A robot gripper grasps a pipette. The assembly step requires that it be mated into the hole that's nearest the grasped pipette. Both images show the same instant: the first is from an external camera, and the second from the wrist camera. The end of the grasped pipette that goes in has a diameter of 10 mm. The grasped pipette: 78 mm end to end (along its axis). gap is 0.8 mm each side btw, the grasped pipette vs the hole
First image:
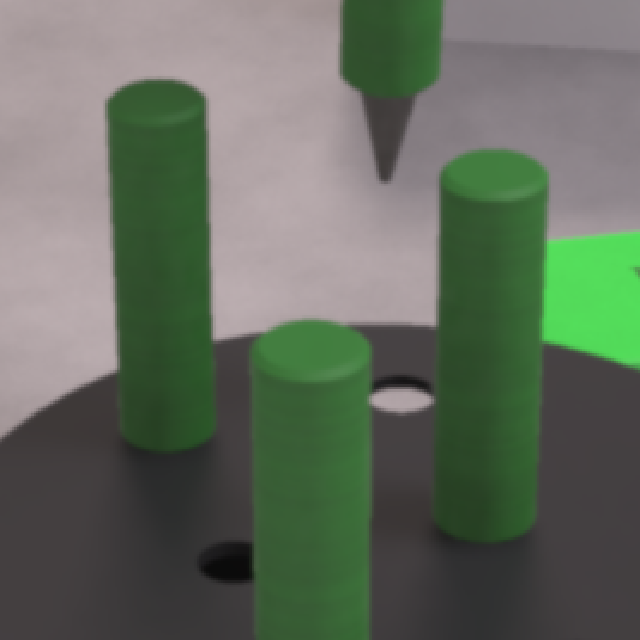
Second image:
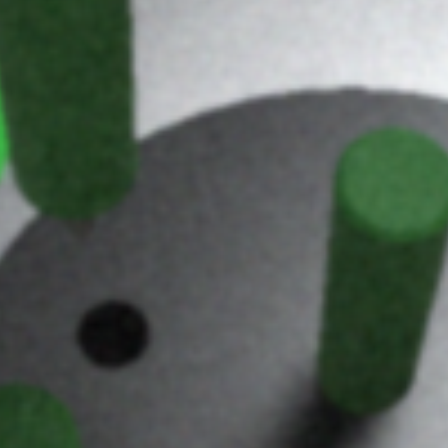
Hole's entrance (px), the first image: [400, 393]
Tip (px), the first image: [385, 180]
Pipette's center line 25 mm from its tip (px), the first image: [391, 37]
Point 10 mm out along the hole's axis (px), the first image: [401, 340]
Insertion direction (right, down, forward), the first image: [0.06, 0.85, 0.52]
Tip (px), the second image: [81, 235]
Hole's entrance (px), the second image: [113, 334]
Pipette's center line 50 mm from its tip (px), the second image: [59, 19]
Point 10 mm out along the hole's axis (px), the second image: [108, 308]
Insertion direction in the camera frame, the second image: [0.19, 0.35, 0.92]
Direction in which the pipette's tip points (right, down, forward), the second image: [0.14, 0.35, 0.93]
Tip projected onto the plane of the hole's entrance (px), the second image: [106, 350]
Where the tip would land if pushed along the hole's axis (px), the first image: [383, 394]
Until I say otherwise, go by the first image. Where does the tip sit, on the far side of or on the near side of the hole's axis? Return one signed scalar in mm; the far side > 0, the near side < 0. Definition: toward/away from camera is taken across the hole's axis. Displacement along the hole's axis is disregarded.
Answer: -0.3
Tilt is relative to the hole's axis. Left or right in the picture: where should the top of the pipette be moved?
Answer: Left
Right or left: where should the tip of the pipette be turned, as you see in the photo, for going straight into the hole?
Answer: right
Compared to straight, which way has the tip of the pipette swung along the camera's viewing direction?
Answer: Away from the camera
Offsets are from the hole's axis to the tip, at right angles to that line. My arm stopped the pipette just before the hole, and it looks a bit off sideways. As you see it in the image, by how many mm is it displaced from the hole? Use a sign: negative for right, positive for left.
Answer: +2.8 mm
